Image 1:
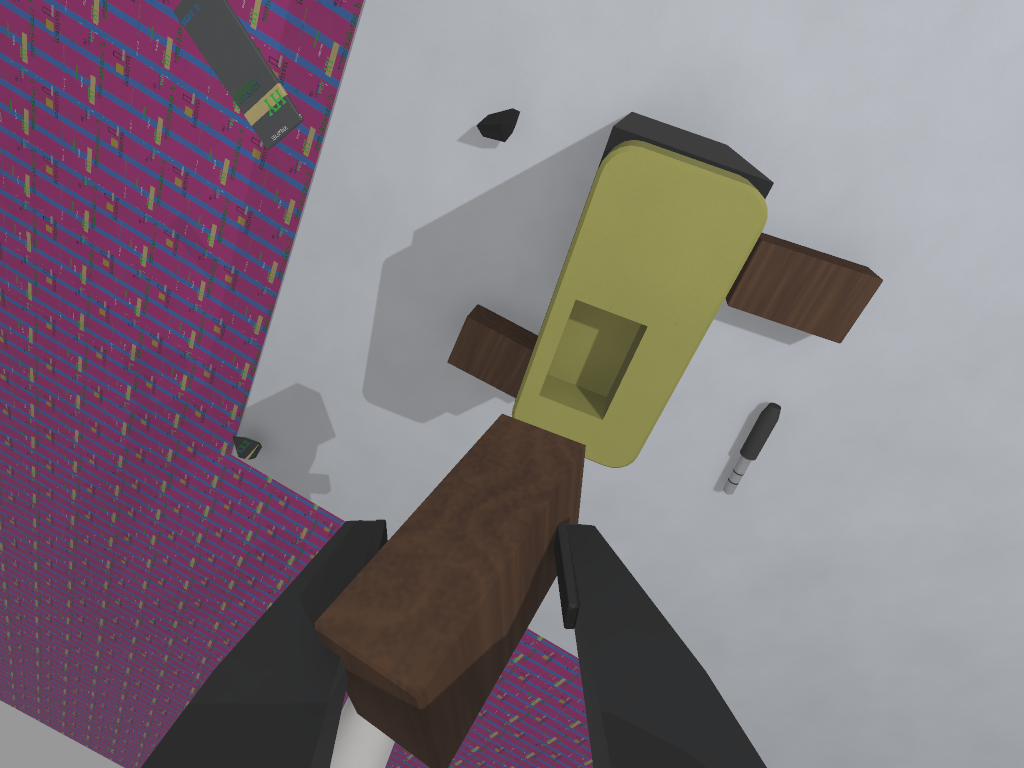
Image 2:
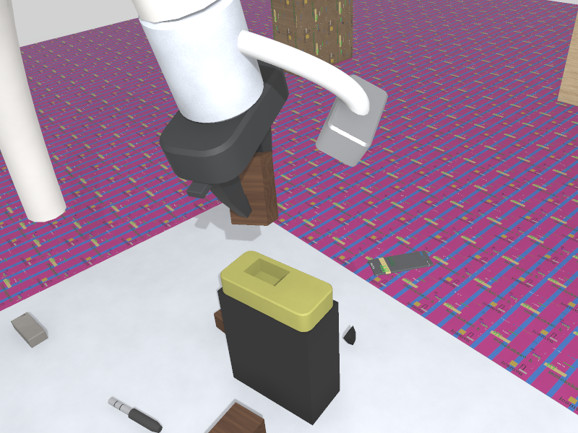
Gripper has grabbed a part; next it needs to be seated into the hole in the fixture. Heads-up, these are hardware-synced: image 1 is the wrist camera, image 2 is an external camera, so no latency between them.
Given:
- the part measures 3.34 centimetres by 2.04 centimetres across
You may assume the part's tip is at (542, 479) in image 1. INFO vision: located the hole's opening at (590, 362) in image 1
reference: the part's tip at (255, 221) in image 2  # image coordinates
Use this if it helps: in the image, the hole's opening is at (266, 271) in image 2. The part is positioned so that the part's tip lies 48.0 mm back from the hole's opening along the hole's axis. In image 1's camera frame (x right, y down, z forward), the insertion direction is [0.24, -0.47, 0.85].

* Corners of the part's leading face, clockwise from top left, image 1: (505, 414), (584, 444), (575, 538), (508, 507)
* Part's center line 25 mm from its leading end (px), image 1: (485, 560)
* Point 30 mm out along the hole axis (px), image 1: (576, 414)
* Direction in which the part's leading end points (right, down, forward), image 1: [0.50, -0.54, 0.67]
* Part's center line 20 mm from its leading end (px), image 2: (252, 198)
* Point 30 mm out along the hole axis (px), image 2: (263, 244)
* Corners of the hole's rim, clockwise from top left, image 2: (243, 271), (259, 258), (290, 271), (274, 286)
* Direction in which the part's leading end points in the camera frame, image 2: [0.09, 0.96, 0.28]
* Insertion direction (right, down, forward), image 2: [0.06, 0.82, 0.57]
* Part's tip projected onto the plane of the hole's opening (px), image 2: (260, 266)
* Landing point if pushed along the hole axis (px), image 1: (571, 383)
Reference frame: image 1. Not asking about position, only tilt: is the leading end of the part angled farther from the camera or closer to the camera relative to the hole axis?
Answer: Closer
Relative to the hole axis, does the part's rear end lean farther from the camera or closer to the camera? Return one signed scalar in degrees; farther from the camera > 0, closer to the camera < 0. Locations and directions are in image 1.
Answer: +11
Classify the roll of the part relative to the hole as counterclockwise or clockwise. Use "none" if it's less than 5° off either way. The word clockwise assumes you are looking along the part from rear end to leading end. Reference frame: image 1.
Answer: Counterclockwise
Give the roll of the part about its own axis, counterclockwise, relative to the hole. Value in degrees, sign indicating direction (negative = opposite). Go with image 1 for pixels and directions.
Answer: +14
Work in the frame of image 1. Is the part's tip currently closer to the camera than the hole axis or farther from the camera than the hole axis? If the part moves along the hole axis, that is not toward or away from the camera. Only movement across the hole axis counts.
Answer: Farther
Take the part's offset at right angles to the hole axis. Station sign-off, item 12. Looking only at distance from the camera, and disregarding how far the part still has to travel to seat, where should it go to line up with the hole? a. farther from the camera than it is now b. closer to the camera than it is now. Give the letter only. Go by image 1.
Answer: b
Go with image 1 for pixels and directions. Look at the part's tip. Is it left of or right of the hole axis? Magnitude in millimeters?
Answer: 3.9 mm left
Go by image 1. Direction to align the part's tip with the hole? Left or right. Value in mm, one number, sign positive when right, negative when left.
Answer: +3.9
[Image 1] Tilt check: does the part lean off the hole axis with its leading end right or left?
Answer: Right
